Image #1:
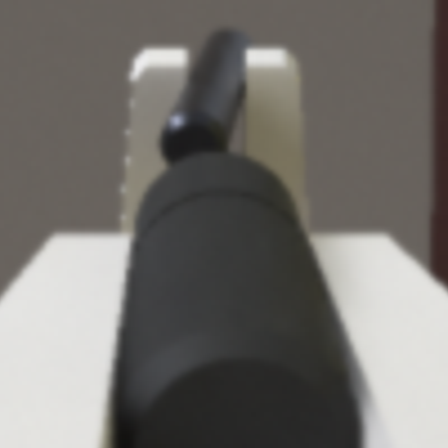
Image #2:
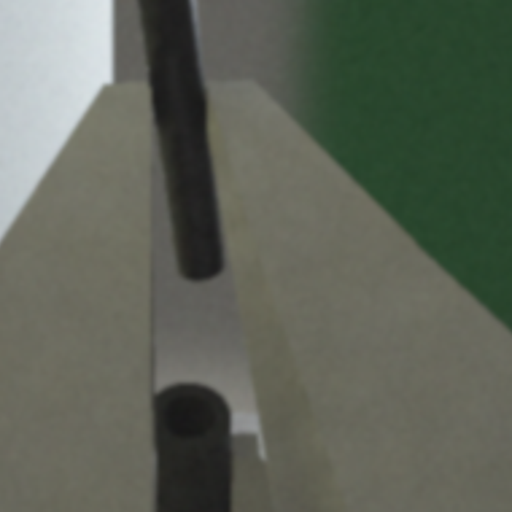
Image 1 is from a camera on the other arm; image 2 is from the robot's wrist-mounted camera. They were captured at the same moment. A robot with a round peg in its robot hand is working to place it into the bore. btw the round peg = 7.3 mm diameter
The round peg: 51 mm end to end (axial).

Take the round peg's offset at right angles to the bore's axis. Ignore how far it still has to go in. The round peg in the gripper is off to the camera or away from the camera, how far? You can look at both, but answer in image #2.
Away from the camera, 1 mm.
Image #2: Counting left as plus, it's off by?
-2 mm
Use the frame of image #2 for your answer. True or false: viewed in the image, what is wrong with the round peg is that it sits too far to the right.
True
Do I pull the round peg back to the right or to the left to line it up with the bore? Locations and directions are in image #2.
left
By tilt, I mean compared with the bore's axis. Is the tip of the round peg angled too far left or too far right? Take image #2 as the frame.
Too far right
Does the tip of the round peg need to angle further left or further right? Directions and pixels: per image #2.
Further left
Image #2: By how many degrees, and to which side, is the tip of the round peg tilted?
6° to the right
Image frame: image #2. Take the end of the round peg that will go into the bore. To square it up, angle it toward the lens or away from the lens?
Away from the lens
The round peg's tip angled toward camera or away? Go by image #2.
toward
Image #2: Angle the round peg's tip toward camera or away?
away
